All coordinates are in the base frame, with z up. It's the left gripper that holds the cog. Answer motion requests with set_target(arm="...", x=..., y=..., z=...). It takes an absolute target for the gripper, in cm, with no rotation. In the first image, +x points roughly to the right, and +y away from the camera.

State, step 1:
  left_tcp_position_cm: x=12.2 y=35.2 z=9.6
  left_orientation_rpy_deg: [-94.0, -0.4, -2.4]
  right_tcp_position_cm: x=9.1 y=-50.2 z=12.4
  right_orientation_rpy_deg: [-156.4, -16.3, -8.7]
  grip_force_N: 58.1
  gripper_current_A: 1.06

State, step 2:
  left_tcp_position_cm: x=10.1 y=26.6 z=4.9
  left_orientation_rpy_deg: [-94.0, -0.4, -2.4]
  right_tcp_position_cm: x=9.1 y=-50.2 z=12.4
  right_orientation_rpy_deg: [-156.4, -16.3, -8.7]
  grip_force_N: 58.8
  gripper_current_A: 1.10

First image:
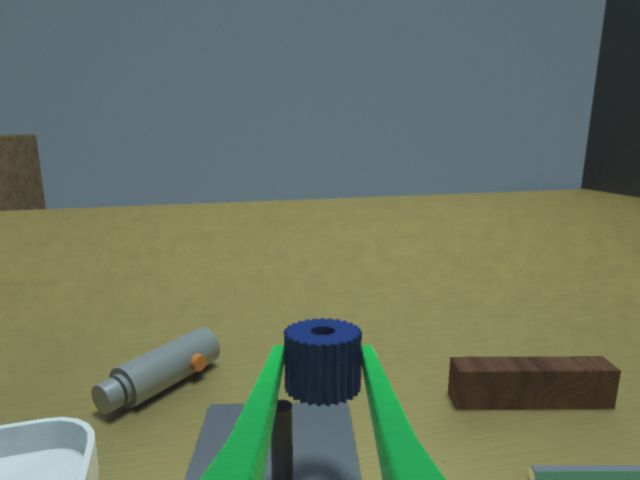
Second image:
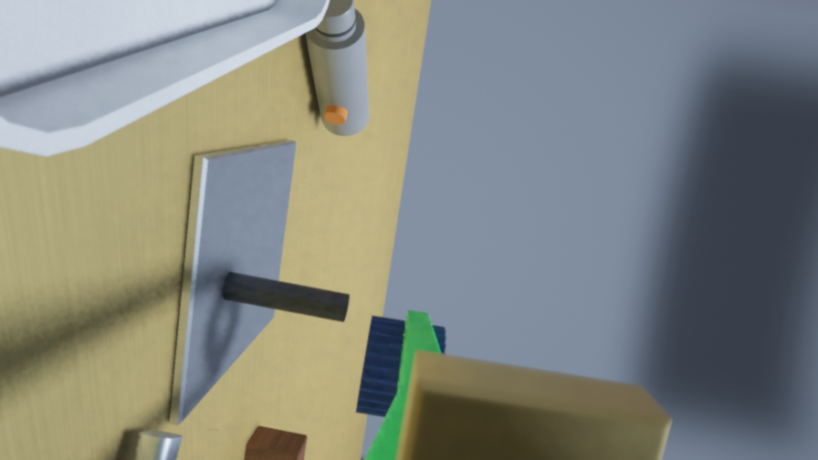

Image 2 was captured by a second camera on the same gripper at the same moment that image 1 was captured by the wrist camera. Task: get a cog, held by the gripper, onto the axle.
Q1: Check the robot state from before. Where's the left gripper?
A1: x=10.1 y=26.6 z=4.9

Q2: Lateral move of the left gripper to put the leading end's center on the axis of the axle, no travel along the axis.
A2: set_target(arm="left", x=8.6, y=26.6, z=4.9)

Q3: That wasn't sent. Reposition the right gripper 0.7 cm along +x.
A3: set_target(arm="right", x=9.8, y=-50.2, z=12.4)

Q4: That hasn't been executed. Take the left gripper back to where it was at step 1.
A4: set_target(arm="left", x=12.2, y=35.2, z=9.6)

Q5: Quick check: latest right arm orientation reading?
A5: [-156.4, -16.3, -8.7]
